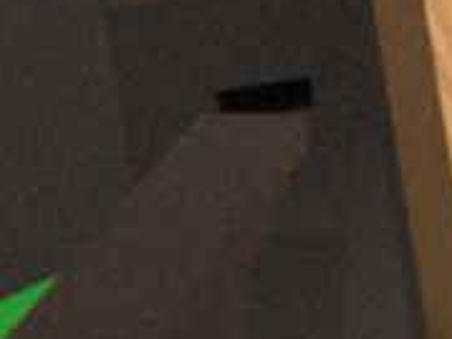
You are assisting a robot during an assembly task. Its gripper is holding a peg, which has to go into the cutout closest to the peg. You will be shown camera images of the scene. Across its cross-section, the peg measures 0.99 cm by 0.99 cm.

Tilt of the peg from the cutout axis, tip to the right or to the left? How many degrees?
2° right
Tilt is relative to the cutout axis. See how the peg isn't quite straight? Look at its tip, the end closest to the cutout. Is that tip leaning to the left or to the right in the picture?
Right
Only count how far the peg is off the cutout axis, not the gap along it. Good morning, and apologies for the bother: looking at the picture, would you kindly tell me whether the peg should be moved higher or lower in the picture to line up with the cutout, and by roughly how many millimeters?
Lower, by 1.6 mm
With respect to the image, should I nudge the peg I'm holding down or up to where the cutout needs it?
down
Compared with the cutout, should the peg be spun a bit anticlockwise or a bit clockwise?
anticlockwise
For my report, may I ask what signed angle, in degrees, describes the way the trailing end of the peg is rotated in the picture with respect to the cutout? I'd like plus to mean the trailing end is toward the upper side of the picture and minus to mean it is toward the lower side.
-7°
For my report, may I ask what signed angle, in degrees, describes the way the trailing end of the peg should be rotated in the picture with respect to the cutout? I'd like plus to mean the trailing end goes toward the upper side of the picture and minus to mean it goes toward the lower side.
+7°
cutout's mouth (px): (270, 130)
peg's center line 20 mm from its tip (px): (200, 247)
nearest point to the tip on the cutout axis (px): (218, 182)
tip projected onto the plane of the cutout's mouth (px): (301, 116)
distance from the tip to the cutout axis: 3.8 mm
